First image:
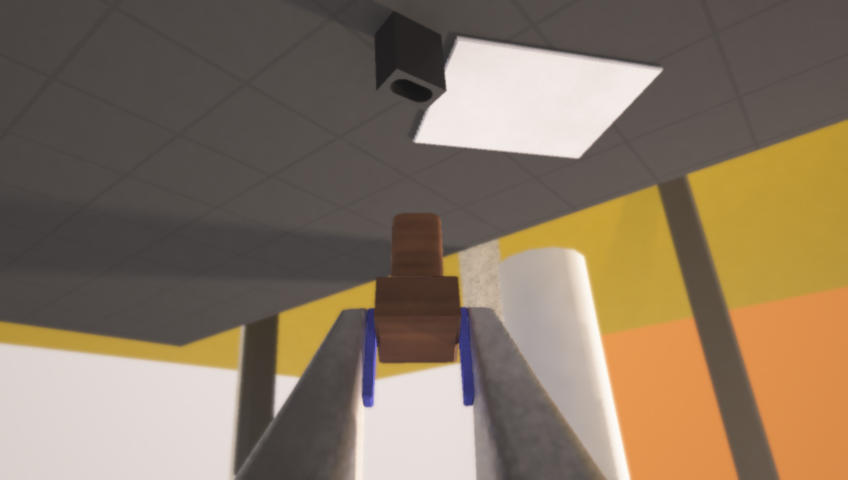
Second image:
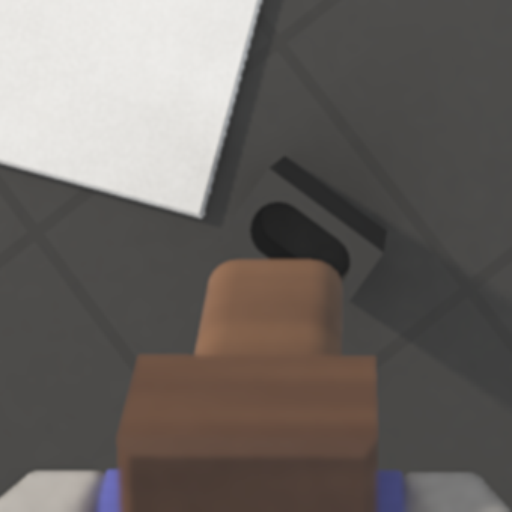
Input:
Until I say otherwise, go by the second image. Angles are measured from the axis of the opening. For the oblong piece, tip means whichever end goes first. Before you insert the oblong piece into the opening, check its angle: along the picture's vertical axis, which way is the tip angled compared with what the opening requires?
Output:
Up

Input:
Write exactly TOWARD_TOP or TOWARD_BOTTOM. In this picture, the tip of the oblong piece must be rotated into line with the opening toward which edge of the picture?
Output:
TOWARD_BOTTOM

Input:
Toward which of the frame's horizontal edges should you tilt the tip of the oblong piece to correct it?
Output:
Toward the bottom edge

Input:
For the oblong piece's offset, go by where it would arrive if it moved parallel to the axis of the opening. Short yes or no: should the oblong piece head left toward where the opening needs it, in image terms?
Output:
Yes

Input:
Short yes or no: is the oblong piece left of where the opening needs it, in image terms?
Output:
No

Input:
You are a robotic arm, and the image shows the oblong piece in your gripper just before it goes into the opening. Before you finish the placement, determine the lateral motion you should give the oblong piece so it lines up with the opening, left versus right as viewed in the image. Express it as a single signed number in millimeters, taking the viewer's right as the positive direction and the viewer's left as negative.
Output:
-1.0 mm

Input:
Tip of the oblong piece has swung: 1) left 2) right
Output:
1

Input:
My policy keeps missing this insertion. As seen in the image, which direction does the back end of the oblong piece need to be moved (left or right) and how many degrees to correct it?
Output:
Left, 2.4 degrees

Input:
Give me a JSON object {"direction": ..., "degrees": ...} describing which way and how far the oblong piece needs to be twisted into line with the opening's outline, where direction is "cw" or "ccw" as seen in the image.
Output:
{"direction": "cw", "degrees": 34.9}

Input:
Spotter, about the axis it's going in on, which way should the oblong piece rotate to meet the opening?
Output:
Clockwise

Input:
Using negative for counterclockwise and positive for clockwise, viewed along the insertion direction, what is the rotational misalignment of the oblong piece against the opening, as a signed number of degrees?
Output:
-34.9°

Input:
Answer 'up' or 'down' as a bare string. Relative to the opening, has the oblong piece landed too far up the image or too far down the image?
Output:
up

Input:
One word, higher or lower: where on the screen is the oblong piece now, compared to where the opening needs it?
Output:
higher

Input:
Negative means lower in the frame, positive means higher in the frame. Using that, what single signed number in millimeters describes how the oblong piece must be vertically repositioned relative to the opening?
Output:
-2.0 mm
